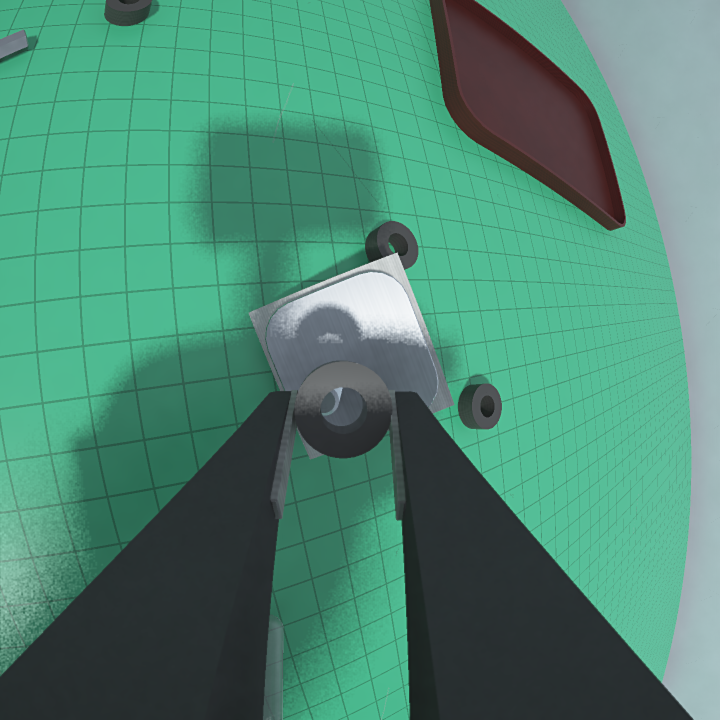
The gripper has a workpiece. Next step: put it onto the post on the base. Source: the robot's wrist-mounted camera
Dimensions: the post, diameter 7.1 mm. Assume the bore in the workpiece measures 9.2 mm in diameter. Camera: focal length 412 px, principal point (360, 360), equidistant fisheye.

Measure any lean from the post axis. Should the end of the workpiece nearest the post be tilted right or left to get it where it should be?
right

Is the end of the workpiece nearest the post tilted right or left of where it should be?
left

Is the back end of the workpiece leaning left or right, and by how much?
Right, 6°

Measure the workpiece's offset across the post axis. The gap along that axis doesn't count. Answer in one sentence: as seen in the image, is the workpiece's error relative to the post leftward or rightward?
Its error is rightward.

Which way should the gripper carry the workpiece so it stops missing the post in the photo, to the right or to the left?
It should carry it to the left.

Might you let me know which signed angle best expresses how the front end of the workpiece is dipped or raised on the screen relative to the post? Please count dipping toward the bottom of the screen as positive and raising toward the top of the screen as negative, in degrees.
+5°
